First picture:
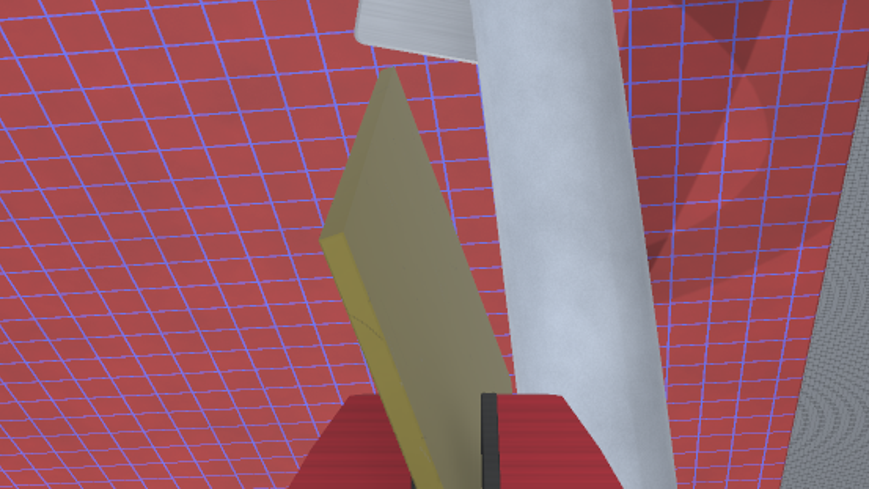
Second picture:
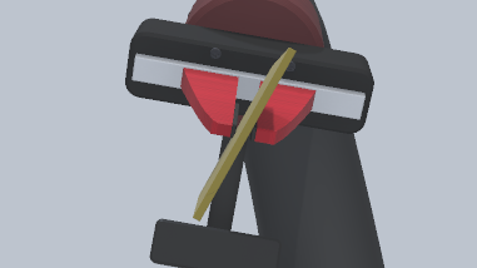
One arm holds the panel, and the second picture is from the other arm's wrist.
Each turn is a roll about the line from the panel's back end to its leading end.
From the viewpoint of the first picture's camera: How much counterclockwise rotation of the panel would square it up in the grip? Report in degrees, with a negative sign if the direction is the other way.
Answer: -20
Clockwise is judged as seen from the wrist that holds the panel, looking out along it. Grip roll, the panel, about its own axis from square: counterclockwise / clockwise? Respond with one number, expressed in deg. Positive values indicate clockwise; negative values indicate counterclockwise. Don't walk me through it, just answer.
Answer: -20
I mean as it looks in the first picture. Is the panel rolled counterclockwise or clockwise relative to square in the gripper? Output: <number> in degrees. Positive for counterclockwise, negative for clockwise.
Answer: 20
